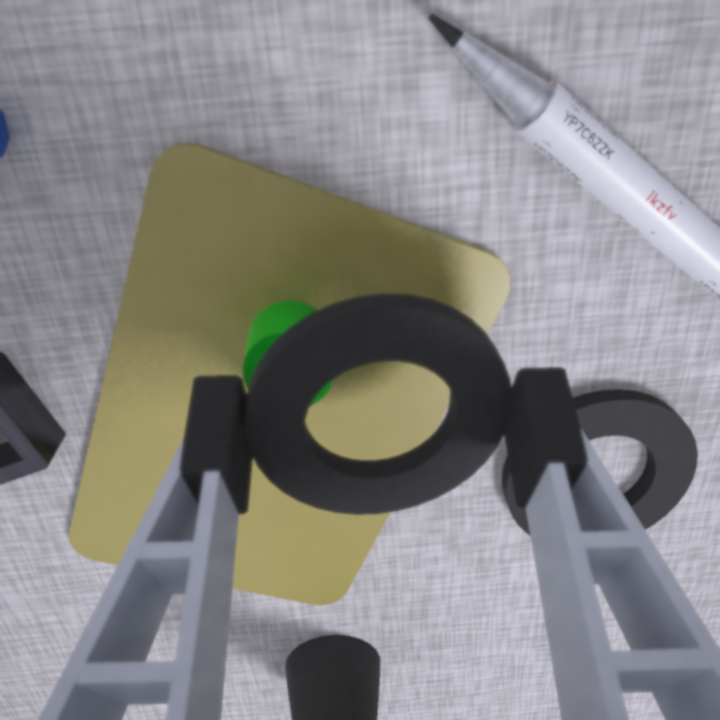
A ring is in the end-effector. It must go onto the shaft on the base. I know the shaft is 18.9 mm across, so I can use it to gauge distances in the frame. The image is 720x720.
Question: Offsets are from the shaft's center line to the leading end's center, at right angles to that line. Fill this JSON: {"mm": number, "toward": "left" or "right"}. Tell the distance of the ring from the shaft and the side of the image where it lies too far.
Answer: {"mm": 17.4, "toward": "right"}
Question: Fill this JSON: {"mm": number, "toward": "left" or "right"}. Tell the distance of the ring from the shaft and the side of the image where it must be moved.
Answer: {"mm": 17.4, "toward": "left"}
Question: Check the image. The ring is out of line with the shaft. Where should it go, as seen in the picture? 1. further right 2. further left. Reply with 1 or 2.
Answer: 2
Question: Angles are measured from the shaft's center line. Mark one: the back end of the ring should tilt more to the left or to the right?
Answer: left
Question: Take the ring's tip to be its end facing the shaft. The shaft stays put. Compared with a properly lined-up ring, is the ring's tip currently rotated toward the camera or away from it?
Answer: The tip is rotated 5.5° toward the camera.
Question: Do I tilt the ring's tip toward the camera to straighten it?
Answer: No.
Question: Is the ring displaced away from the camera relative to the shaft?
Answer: Yes
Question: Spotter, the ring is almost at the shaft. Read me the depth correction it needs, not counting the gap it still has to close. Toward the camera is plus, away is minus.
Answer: +3.2 mm
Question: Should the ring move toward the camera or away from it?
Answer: toward
